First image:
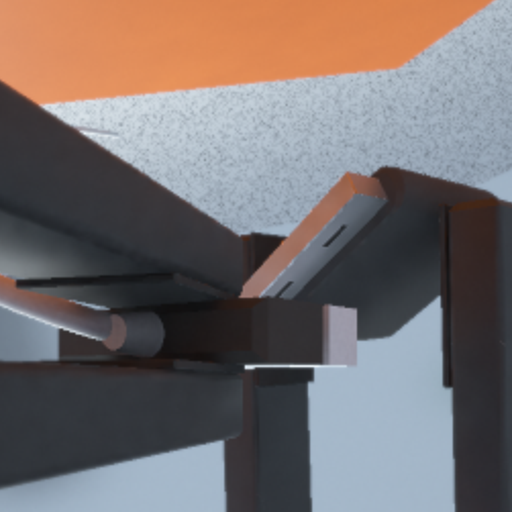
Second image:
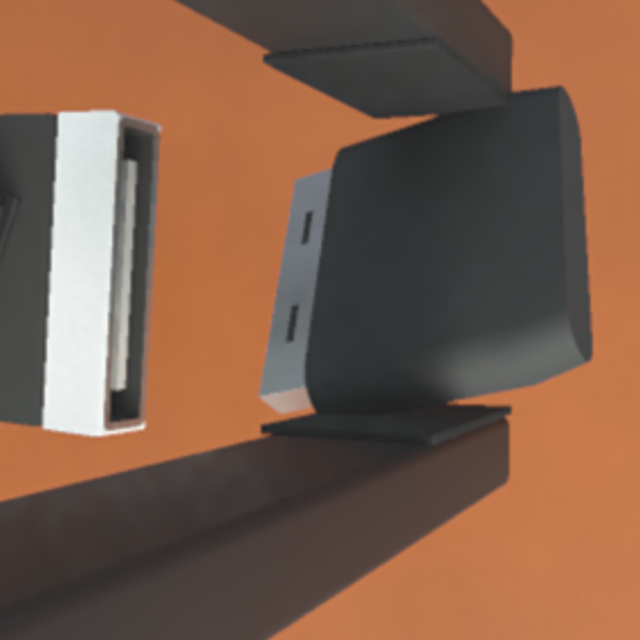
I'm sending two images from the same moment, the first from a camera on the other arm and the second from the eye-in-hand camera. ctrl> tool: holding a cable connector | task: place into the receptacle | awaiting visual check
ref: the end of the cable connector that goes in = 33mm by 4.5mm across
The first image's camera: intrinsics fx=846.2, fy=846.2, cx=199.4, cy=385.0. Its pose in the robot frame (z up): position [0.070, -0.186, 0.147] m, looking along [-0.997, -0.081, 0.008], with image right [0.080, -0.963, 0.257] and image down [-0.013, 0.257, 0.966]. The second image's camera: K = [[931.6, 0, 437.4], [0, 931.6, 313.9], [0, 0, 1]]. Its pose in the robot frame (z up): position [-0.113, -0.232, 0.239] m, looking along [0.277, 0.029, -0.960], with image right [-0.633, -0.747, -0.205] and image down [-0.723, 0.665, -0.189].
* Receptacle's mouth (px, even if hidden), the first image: (250, 341)
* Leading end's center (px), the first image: (287, 251)
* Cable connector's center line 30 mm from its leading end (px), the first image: (409, 269)
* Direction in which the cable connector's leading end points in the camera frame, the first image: [-0.81, -0.02, -0.59]
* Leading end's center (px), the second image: (286, 289)
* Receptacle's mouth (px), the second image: (132, 275)
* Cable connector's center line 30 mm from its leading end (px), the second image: (507, 231)
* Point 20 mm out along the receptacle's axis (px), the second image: (280, 284)
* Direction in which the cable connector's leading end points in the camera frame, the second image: [-0.90, 0.21, 0.39]
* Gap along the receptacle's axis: 11.4 mm
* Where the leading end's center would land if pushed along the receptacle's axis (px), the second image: (212, 285)
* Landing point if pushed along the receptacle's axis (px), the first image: (247, 242)
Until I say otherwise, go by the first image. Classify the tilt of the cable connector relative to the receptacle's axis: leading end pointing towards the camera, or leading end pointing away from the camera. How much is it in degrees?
Away, 16°
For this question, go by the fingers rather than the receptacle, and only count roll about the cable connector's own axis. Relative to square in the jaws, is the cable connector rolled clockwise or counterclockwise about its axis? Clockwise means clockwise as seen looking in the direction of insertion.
Clockwise
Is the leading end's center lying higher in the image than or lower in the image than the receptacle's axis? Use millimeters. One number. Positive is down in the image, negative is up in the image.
-14.9
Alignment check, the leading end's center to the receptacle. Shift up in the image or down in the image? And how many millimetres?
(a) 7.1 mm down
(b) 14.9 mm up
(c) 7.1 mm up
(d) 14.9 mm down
d
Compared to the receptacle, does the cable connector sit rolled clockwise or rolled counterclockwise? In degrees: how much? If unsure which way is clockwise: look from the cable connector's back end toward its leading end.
Clockwise, 31°
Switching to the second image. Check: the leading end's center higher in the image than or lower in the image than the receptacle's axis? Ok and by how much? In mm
Lower, 0.6 mm
